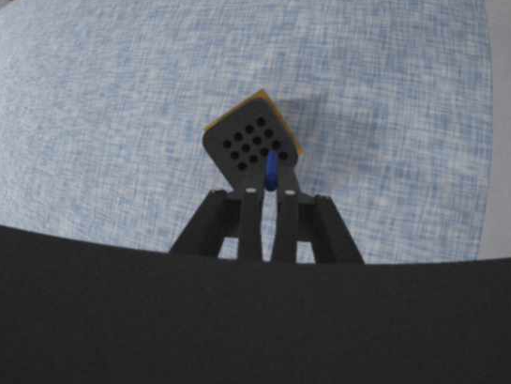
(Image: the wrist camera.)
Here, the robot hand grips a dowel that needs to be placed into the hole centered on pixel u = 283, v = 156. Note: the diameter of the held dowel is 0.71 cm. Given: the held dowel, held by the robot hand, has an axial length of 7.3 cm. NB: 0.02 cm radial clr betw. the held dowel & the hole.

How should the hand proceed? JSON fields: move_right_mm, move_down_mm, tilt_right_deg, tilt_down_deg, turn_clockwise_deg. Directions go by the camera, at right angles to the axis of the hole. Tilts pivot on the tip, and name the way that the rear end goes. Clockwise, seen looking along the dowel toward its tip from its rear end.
{"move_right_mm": 8.8, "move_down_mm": 1.4, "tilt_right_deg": 0, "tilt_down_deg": 0, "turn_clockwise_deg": 0}
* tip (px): x=272, y=154
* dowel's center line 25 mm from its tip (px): x=272, y=163
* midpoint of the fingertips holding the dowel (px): x=271, y=181
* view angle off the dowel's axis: 14°
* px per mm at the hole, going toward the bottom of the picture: 1.2
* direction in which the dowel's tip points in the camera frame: [0.07, -0.30, 0.95]
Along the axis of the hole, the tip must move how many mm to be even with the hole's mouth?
Can't tell exactly when looking along the axis: roughly 0 to 24 mm. A side view would settle it.
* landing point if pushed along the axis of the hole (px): x=272, y=154
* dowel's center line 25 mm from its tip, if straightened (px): x=272, y=163
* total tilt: 0°
